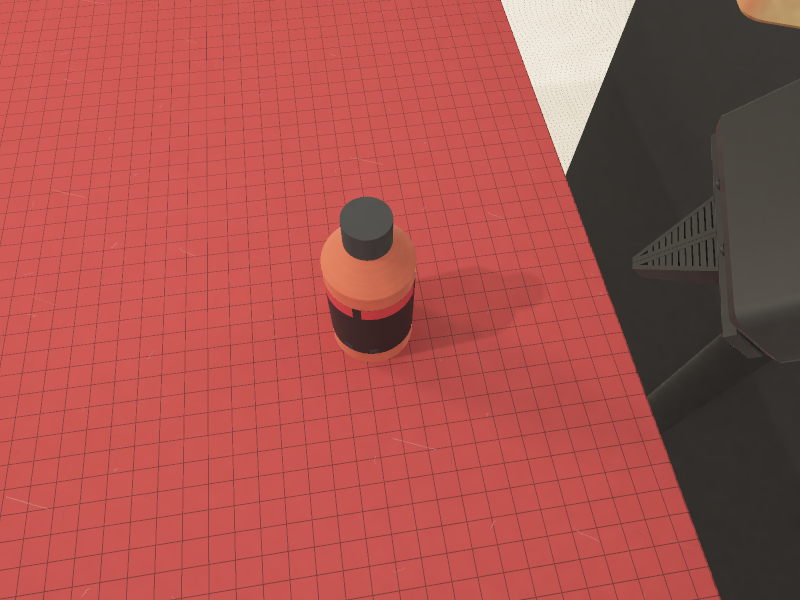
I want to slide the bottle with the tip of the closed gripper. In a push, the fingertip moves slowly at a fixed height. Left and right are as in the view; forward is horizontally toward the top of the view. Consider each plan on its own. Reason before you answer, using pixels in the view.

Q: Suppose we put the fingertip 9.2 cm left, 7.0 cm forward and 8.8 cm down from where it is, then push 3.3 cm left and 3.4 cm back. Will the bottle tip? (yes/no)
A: Center of mass: [370, 288]
Path: [433, 244] to [383, 288]
The push is 4.7 cm up, and the edge of the base is 2.8 cm past the center of mass.
Tipping takes table friction over about 0.6, and most tables have less.
Answer: no

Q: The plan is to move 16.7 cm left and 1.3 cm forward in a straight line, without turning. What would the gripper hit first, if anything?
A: Path of the gripper's tip: [637, 267] to [296, 242]
Height above the table: 13.5 cm to 13.5 cm
Nothing is in the way.
Answer: Nothing

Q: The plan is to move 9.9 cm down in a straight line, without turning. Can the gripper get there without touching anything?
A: Path of the gripper's tip: [637, 267] to [580, 348]
Height above the table: 13.5 cm to 3.7 cm
Nothing is in the way.
Answer: Yes
